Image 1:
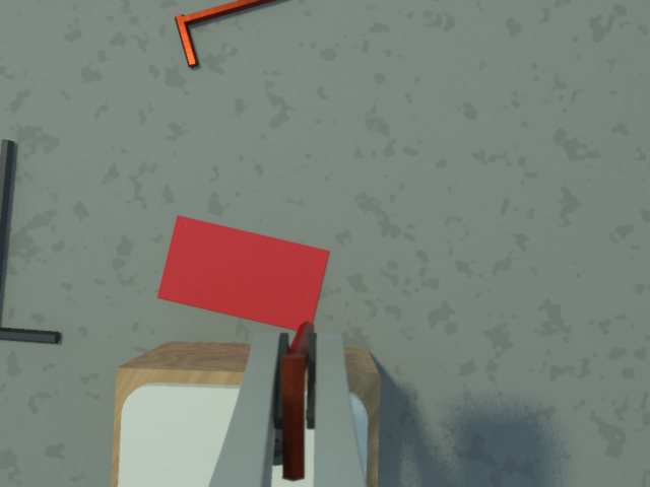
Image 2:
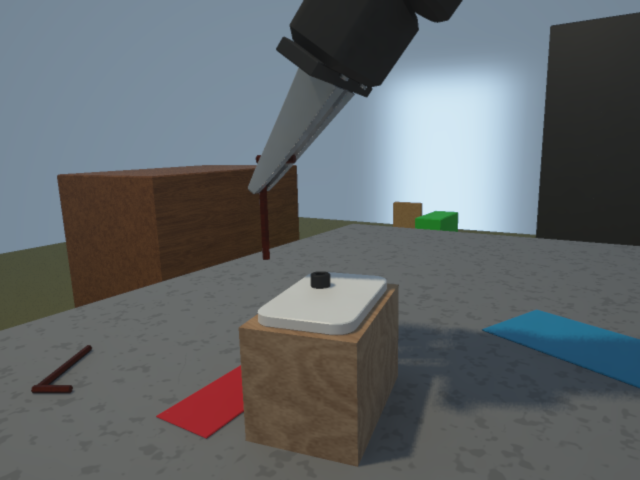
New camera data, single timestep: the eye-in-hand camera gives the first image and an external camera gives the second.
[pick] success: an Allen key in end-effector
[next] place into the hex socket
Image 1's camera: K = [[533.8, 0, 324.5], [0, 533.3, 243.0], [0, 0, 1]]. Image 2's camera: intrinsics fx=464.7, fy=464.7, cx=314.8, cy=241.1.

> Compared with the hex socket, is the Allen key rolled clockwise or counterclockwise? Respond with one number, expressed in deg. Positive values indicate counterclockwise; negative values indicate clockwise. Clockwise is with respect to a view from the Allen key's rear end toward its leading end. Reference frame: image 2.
2
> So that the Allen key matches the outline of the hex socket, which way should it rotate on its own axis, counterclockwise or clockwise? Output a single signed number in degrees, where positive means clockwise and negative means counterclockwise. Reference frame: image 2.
2
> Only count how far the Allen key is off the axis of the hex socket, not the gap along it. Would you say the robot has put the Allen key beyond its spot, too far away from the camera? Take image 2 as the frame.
Yes
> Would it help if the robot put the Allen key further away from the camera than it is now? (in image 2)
No
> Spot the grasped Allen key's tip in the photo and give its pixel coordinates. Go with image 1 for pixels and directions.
(307, 328)
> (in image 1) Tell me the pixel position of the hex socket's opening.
(275, 448)
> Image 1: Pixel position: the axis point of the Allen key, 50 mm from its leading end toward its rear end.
(295, 365)
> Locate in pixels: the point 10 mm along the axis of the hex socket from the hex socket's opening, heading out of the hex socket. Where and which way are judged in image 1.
(271, 462)
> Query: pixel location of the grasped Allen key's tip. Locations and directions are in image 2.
(266, 259)
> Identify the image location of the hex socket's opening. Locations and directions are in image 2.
(320, 273)
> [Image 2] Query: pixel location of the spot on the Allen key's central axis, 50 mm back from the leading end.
(261, 165)
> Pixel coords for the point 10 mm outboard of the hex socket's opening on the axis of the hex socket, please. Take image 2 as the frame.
(319, 254)
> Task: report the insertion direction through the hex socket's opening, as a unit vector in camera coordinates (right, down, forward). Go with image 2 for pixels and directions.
[0.03, 0.98, 0.20]
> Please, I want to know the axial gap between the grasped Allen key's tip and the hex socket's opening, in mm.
3.4 mm
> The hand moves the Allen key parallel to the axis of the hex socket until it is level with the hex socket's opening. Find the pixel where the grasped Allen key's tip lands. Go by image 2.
(266, 265)
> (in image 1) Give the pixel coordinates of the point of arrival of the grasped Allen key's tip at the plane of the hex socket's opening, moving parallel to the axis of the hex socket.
(307, 327)
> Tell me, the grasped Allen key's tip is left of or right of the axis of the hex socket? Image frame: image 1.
Right
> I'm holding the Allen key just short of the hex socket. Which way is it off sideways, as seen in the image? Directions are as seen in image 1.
Right.
